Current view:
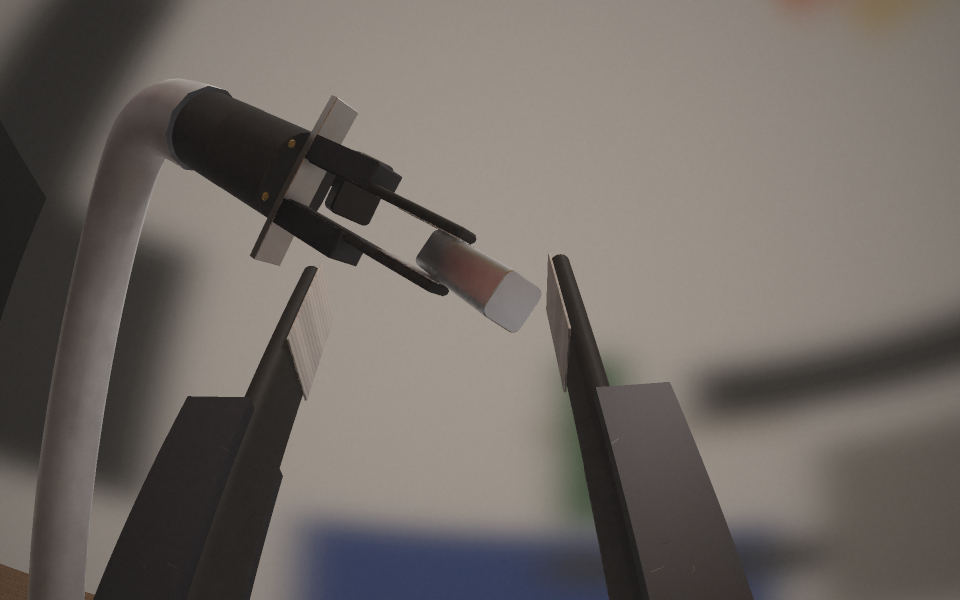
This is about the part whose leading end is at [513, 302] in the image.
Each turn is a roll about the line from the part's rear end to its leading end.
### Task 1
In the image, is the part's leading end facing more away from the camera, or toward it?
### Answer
Toward
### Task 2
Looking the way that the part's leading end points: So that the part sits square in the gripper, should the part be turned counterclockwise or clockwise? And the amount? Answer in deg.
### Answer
7° clockwise
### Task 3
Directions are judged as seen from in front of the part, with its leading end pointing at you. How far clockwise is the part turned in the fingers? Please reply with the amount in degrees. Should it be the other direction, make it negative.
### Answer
+7
